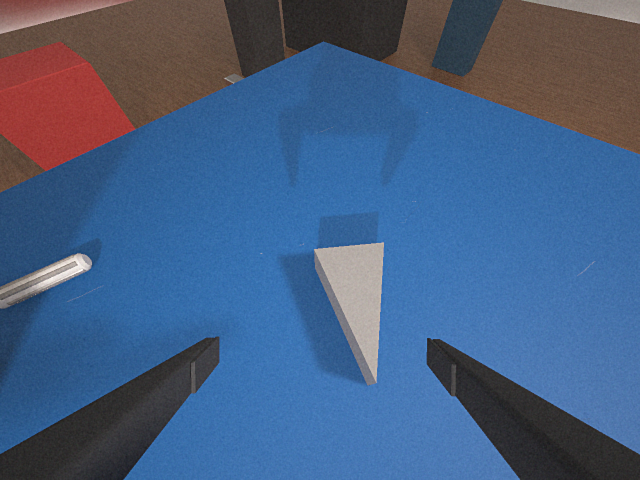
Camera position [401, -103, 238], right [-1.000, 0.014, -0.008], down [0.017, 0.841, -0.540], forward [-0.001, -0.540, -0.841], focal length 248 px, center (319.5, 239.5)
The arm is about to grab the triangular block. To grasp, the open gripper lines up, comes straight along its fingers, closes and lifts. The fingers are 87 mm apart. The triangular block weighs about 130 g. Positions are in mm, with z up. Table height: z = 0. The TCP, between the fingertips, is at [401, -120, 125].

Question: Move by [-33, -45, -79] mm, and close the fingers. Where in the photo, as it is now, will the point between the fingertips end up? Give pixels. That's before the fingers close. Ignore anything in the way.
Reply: [363, 303]

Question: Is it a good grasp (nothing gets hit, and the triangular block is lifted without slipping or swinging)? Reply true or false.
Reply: false

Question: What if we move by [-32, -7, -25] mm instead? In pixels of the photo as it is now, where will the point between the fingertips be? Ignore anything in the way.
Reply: [383, 343]

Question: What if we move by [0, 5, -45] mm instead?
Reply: [322, 372]

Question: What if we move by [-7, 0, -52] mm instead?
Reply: [334, 364]

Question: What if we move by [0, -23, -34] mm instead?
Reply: [321, 317]
